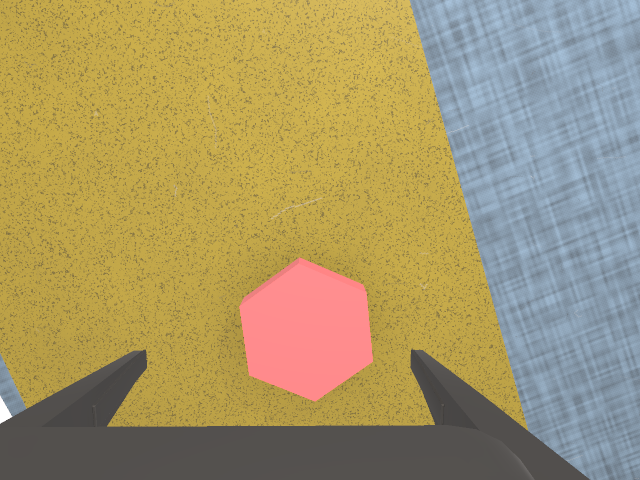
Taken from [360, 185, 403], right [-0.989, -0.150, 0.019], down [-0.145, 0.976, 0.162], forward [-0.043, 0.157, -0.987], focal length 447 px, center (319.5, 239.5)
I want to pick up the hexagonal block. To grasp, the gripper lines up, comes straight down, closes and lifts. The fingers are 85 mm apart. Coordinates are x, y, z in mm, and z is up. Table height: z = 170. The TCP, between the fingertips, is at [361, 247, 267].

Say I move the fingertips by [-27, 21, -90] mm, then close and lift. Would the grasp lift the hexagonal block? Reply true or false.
false

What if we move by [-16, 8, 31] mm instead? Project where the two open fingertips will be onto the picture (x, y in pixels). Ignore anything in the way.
[161, 446] and [489, 445]

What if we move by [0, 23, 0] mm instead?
[140, 423] and [398, 422]

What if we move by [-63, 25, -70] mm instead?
[322, 363] and [494, 362]

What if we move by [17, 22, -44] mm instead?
[138, 358] and [338, 358]

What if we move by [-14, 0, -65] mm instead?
[227, 303] and [408, 303]

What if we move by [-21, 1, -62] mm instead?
[242, 309] and [426, 309]
